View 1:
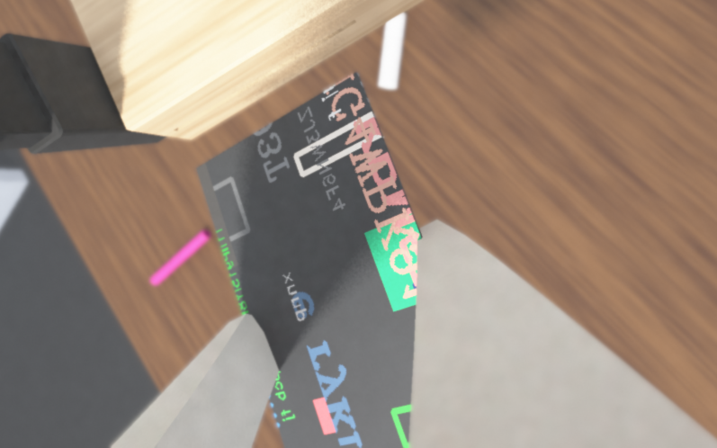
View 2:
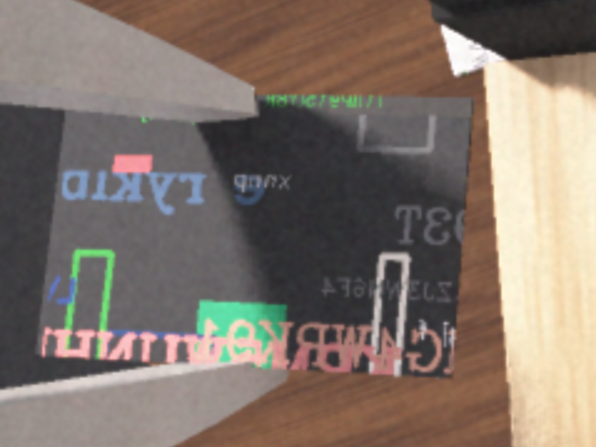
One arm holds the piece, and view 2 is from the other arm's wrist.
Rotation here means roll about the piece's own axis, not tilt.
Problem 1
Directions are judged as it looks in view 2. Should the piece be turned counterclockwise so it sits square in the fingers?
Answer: yes
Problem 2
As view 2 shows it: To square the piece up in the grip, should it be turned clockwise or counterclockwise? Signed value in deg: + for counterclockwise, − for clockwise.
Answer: 13
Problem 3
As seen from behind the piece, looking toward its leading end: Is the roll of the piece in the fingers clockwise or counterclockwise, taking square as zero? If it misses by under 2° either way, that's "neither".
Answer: counterclockwise
